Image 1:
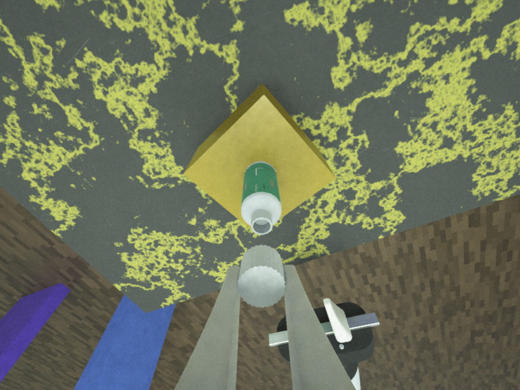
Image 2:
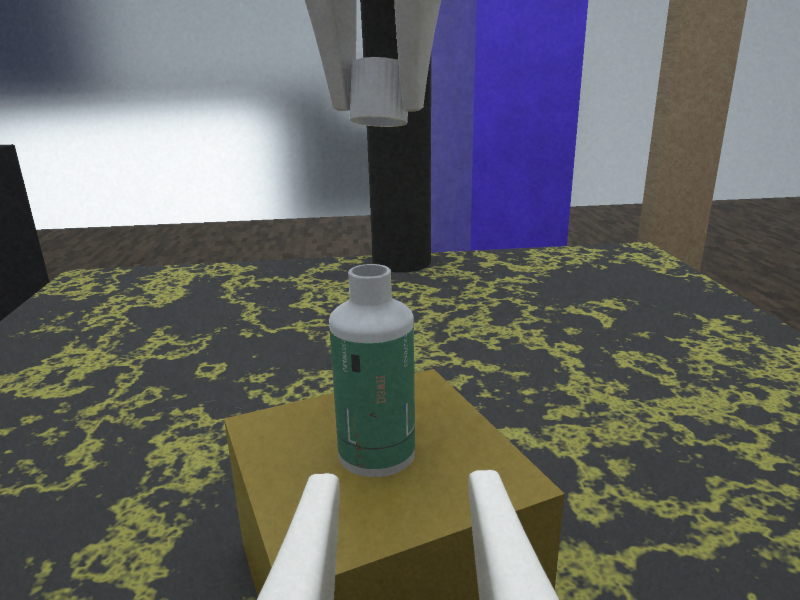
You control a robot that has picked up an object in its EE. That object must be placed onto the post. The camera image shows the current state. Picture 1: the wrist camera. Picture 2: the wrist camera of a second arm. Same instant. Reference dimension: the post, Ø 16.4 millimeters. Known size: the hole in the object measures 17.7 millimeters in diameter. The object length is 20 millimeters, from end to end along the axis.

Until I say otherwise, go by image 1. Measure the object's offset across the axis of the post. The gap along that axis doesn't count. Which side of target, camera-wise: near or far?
Near.
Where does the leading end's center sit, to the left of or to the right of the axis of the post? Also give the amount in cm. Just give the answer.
Left, 0.06 cm
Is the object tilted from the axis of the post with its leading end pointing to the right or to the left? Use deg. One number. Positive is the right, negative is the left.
1
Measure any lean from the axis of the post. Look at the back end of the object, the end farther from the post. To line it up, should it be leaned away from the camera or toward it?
Away
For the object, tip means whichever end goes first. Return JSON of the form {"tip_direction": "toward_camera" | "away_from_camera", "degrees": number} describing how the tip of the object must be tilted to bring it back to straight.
{"tip_direction": "toward_camera", "degrees": 16}
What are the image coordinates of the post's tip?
[261, 226]
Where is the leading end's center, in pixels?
[261, 263]
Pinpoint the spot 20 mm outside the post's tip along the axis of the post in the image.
[262, 244]
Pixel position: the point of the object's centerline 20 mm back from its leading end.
[261, 286]
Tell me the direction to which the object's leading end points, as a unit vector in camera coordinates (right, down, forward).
[0.01, -0.26, 0.97]
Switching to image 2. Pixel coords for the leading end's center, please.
[378, 121]
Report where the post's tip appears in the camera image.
[369, 270]
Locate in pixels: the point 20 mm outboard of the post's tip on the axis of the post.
[367, 219]
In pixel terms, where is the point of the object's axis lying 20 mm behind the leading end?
[381, 66]
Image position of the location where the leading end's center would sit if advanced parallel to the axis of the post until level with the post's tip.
[382, 256]
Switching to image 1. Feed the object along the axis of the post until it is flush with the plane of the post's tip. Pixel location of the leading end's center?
[260, 207]
